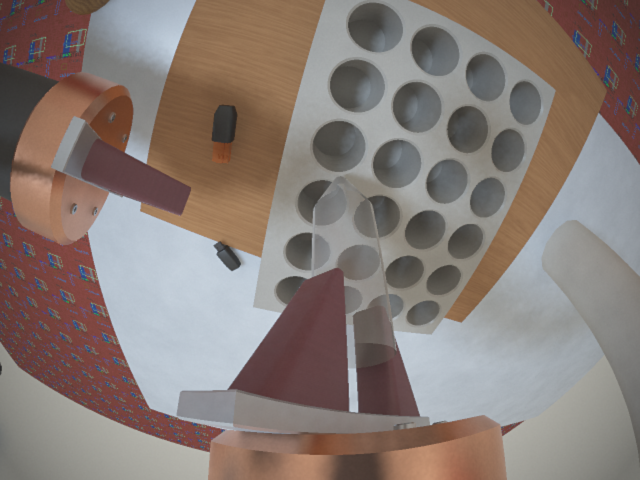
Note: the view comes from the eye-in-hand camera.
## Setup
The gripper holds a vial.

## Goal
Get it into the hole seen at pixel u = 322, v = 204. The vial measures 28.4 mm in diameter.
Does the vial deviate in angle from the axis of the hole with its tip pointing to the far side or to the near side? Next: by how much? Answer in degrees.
near side, 18°
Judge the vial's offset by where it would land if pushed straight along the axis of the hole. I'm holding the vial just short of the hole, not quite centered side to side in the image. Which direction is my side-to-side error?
Rightward.
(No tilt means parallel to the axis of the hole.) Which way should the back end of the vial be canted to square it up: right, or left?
It should be canted right.
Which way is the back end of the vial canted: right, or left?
It's canted left.
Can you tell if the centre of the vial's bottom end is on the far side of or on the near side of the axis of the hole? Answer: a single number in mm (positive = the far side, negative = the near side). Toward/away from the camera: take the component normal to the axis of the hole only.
-15.7
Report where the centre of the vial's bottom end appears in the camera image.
[340, 181]
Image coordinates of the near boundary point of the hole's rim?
[318, 181]
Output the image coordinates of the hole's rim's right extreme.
[346, 200]
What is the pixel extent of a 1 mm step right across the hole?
1.7
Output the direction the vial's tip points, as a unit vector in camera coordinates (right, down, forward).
[0.00, -0.75, 0.66]
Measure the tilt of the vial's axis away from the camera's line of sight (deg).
37°
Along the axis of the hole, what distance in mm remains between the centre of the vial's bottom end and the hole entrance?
9.6 mm
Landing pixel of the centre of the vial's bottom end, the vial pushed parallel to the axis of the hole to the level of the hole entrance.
[338, 176]
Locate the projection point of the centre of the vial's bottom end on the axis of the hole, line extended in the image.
[322, 211]
